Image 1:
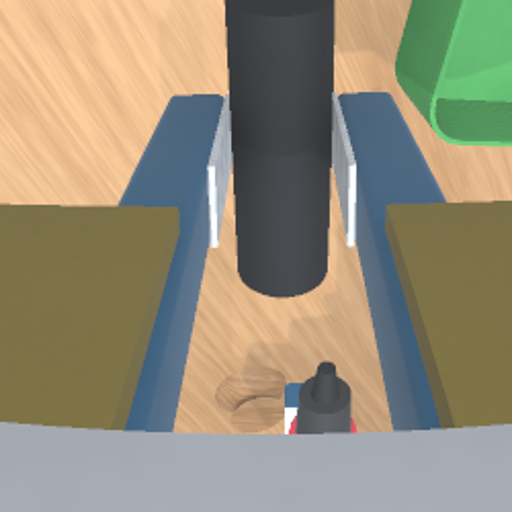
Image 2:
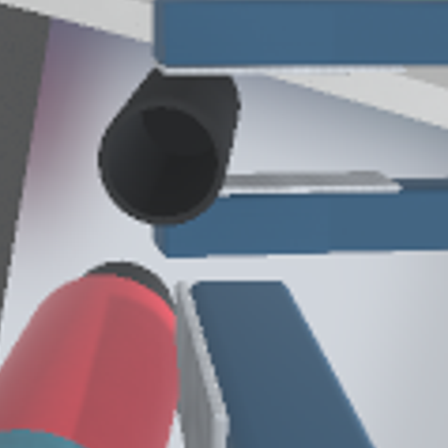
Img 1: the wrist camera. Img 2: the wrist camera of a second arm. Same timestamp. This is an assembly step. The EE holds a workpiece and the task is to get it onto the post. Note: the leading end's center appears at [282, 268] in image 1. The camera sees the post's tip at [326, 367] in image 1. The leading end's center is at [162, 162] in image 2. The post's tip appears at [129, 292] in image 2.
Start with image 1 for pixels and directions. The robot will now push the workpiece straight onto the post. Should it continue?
Not yet. Move the workpiece 8.0 mm to the right and 1.3 mm further from the camera. Then guide it straight on.

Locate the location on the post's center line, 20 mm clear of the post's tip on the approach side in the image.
[330, 289]

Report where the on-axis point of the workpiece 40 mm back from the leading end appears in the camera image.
[280, 45]

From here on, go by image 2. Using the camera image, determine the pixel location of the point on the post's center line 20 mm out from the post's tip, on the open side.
[149, 244]

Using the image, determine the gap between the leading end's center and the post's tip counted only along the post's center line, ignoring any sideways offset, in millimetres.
25.9 mm

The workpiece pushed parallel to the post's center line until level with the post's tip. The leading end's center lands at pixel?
[139, 210]

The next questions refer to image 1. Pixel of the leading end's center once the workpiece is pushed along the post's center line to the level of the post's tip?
[283, 372]

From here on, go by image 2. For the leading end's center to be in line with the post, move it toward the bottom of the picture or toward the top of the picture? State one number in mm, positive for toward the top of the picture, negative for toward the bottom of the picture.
-8.1
